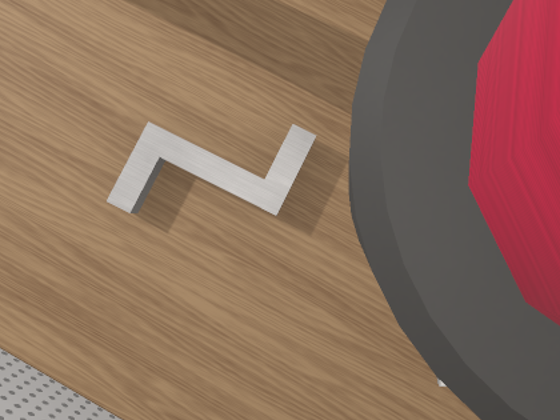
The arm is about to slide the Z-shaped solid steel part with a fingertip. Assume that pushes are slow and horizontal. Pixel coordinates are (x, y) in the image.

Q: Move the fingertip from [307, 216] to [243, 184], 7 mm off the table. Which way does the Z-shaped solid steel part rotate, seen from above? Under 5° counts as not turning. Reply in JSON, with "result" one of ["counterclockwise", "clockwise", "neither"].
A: {"result": "neither"}
